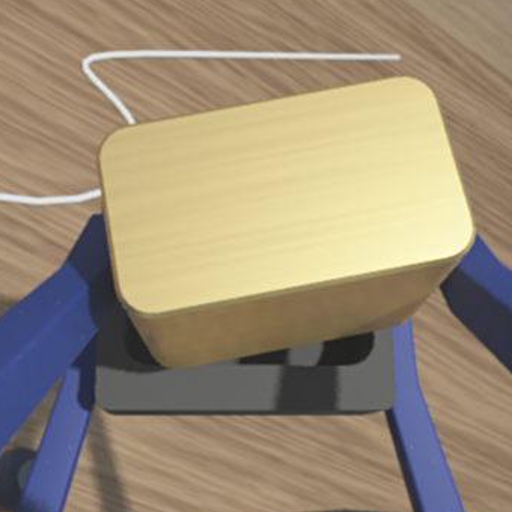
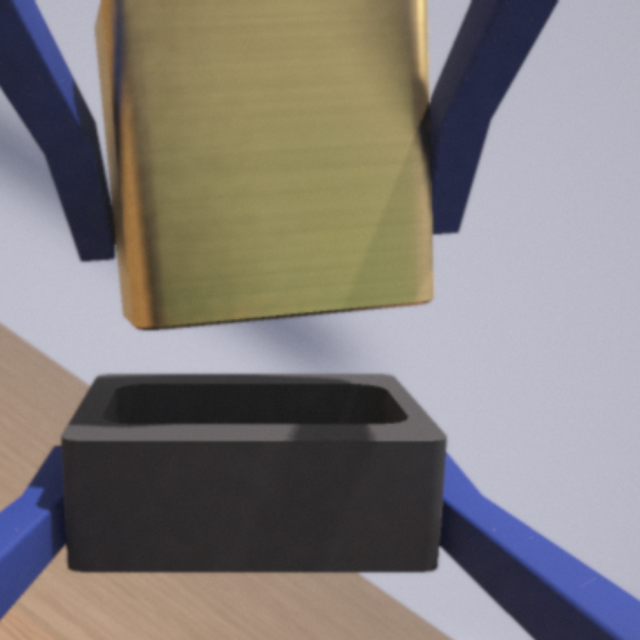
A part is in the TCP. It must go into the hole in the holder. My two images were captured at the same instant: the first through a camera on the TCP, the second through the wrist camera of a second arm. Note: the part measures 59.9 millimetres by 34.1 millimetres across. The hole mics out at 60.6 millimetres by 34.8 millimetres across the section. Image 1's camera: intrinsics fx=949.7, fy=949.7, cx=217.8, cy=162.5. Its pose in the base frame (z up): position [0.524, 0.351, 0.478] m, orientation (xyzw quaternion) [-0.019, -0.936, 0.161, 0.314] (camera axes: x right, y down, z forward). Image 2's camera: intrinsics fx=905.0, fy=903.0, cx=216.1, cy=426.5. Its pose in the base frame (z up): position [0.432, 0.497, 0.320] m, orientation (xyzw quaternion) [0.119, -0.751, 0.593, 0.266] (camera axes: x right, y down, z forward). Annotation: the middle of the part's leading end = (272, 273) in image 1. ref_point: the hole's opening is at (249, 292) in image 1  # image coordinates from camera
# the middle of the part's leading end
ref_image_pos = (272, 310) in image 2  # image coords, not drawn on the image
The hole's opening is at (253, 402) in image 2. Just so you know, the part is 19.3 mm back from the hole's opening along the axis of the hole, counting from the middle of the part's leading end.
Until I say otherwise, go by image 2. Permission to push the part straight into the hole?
No. Swing the part's back end 5° right and 2° closer to the camera, pivoting on its leading end. Roll it 11° clockwise, as seen from its back end. Shift the part 3.8 mm left and 1.3 mm closer to the camera. Then push it straight in.

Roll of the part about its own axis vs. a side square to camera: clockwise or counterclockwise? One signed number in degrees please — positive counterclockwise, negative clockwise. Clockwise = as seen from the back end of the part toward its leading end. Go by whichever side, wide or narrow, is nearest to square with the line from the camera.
14

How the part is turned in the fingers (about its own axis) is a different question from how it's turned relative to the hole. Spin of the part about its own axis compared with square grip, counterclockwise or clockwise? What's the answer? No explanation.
counterclockwise
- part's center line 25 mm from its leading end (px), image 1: (276, 243)
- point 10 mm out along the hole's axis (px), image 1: (252, 285)
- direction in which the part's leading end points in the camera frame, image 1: [0.03, 0.34, 0.94]
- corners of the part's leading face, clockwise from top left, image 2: (124, 316), (379, 292), (439, 303), (140, 332)
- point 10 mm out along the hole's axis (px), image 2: (253, 355)
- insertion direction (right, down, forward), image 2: [0.00, 0.96, 0.27]
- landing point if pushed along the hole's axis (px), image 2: (271, 401)
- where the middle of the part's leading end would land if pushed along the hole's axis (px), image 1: (264, 288)

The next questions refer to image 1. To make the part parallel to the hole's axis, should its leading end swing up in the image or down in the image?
up

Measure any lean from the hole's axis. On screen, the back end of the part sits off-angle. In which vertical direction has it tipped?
Up

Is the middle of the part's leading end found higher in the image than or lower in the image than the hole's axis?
higher

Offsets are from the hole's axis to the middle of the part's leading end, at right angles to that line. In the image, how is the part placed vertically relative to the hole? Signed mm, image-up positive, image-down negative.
+1.1 mm
